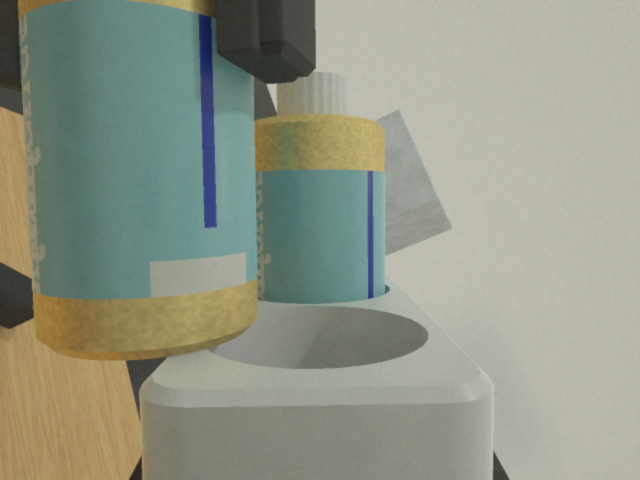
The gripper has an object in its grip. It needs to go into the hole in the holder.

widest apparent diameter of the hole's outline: 227 px
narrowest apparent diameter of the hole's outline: 63 px
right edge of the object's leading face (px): [247, 324]
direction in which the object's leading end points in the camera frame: [0.01, 1.00, 0.07]
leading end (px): [154, 330]
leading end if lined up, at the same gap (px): [314, 329]
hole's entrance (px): [314, 330]

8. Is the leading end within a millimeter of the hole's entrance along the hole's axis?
yes
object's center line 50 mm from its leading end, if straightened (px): [145, 61]
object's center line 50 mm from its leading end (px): [145, 61]
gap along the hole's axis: 0.2 mm

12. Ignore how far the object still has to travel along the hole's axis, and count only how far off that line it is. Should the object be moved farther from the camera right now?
No

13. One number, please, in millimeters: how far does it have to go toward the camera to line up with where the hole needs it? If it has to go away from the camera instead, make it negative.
+6.2 mm
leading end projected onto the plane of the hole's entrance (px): [154, 330]

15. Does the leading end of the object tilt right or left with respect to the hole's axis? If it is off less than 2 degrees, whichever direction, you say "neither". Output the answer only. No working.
neither
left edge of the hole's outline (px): [200, 337]
